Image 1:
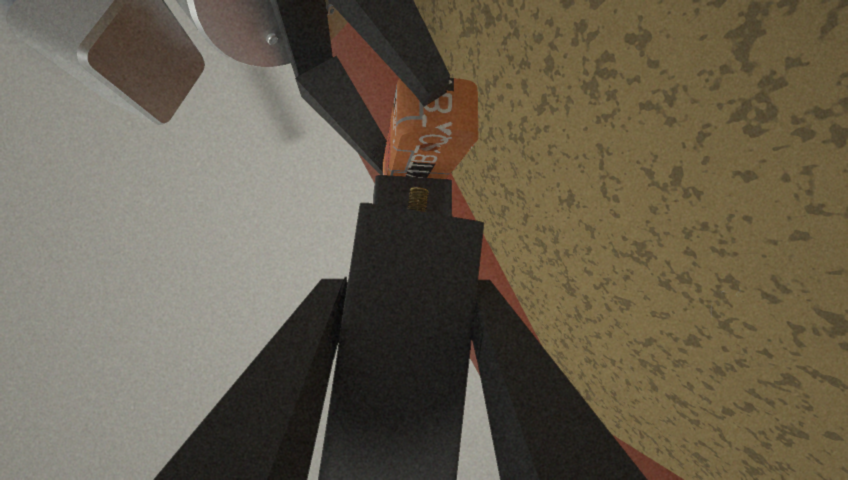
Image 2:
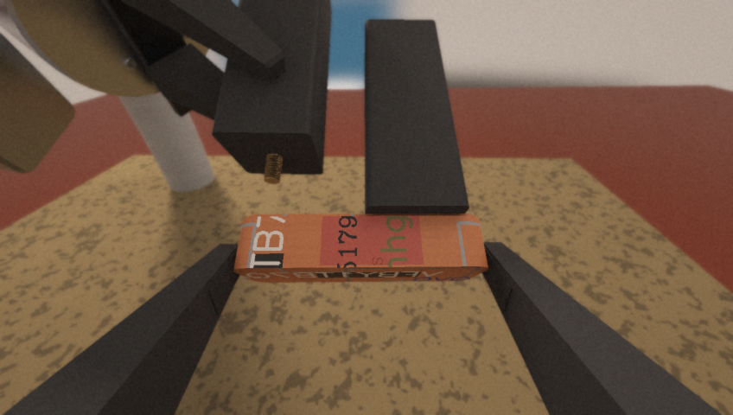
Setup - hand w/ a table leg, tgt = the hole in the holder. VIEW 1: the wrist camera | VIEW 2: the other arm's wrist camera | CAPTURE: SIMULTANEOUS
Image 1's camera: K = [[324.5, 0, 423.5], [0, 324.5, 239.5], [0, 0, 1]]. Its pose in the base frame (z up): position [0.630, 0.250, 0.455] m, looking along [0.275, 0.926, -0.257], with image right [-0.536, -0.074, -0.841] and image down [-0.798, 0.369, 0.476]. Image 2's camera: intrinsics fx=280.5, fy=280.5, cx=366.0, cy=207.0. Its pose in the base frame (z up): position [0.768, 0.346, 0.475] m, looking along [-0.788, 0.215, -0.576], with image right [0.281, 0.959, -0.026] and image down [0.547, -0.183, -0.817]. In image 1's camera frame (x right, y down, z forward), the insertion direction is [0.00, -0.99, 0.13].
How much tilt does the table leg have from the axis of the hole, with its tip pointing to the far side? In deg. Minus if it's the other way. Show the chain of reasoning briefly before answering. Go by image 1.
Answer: If it were straight, the table leg would be seen about 74° from end-on
It's seen about 74° from end-on
Its rear end leans 74 - 74 = 0°
=> 0

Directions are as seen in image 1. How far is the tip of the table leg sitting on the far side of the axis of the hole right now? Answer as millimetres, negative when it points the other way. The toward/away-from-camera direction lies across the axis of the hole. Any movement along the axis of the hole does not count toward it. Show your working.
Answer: Image 1: tip at (419, 190), hole at (430, 147)
Image 2: tip at (271, 181), hole at (282, 225)
Let g be the gap along the axis, d the offset away from image 1's camera, and s the offset to the right in image 1
s ≈ -3.3 mm
In image 1 it looks 12.5 mm out along the axis: 0.92 g + 0.4 d + 0.01 s = 12.5
In image 2 it looks -5.5 mm across the axis (right is positive): 0.99 d + 0.1 s = -5.5
Solving: g = 15.9 mm, d = -5.2 mm
=> -5.2

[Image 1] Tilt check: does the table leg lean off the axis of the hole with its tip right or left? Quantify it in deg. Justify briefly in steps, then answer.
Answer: Tip at (419, 190)
50 mm back along its center line: (397, 358)
If it were straight, that would be at (418, 359)
The difference has a component of 21.1 px left
At about 3.49 px/mm, that's 21.1 / 3.49 = 6.0 mm
Its rear end leans asin(6.0 / 50) = 7° that way, so its tip points right
=> 7° right

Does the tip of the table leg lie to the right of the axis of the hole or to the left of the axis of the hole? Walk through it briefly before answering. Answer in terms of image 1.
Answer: Tip at (419, 190), hole at (430, 147)
Gap along the axis ≈ 15.9 mm
Pushed straight in, it lands at (419, 140)
Its miss has a component of 10.3 px left
Scale that way ≈ 3.11 px/mm
Offset = 10.3 / 3.11 = 3.3 mm
=> Left
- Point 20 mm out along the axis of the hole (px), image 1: (429, 207)
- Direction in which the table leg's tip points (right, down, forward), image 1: [0.12, -0.98, 0.13]
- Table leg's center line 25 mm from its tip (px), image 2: (278, 123)
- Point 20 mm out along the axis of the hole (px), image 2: (287, 177)
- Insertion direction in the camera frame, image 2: [0.01, 0.91, -0.41]
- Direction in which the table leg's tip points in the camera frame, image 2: [-0.01, 0.95, -0.30]
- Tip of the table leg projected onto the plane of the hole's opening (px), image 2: (266, 221)
